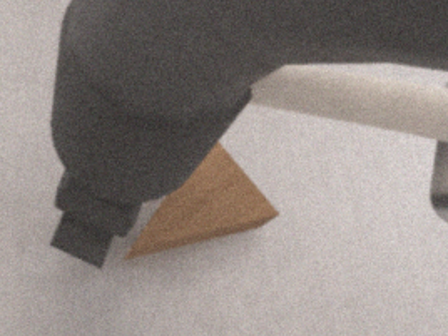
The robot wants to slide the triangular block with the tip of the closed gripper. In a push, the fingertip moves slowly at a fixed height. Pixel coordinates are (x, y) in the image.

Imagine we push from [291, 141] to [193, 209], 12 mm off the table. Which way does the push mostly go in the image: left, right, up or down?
left

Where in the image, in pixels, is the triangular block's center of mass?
[200, 203]

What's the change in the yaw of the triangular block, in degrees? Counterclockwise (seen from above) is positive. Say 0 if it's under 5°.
0
